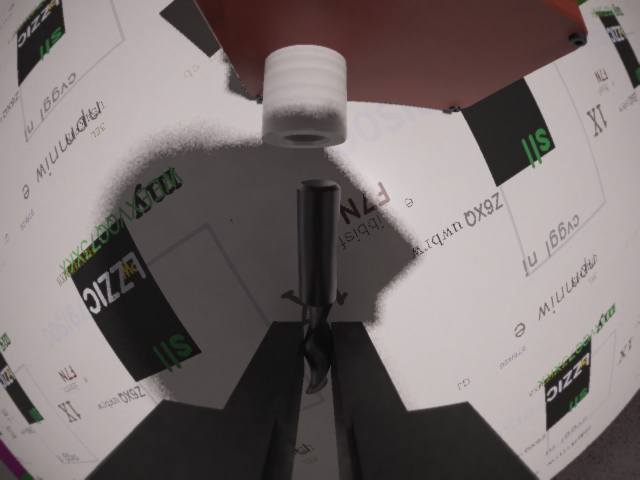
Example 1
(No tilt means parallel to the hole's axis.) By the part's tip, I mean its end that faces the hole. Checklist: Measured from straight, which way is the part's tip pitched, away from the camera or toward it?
The tip is pitched 15° toward the camera.

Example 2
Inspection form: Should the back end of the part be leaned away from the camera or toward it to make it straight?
The back end should be leaned 15° toward the camera.

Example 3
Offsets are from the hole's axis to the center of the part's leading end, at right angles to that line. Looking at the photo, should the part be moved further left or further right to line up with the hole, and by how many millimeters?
Further left, 4 mm
